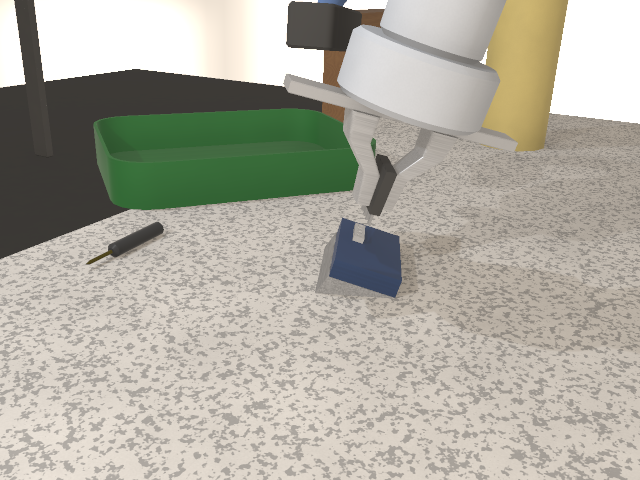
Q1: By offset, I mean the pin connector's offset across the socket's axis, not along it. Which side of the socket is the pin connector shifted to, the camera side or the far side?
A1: The camera side, 12.8 mm.
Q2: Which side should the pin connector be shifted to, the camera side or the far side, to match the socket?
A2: The far side, 12.8 mm.
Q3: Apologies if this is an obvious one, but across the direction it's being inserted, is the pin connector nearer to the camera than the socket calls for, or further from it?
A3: nearer
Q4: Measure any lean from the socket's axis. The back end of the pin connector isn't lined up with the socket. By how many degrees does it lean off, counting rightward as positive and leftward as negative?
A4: +1.9°
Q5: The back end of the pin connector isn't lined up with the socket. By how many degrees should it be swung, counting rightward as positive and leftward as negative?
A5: -1.9°
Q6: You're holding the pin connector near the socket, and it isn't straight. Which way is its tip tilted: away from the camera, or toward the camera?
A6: away
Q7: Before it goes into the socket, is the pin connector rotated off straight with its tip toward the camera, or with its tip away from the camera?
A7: It's rotated with its tip away from the camera.
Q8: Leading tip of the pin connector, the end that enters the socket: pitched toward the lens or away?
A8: Away
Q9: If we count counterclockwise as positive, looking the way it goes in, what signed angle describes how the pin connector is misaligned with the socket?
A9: 17.0°
